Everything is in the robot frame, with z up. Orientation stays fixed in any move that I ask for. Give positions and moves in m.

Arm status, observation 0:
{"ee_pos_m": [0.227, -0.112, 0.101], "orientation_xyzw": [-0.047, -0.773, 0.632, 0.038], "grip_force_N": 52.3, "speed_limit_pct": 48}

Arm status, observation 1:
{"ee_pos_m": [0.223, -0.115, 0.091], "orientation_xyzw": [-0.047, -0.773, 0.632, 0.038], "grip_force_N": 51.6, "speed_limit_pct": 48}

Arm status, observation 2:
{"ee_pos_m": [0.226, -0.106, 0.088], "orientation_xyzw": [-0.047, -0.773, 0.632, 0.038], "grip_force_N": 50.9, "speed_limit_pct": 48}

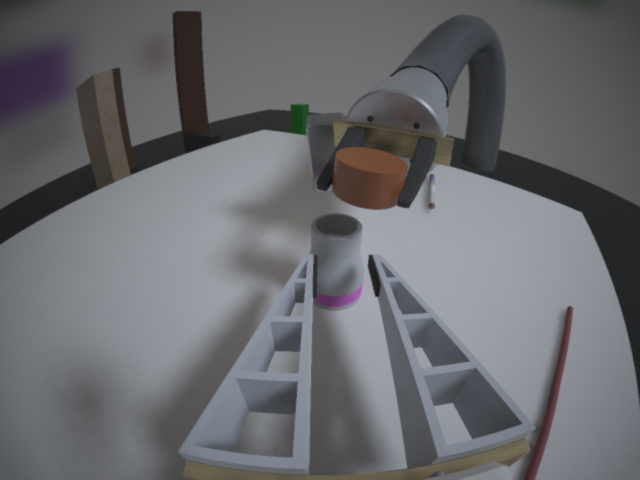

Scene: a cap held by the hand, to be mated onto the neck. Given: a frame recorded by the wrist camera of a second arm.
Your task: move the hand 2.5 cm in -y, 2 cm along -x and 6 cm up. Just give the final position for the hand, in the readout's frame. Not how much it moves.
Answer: [0.206, -0.131, 0.148]
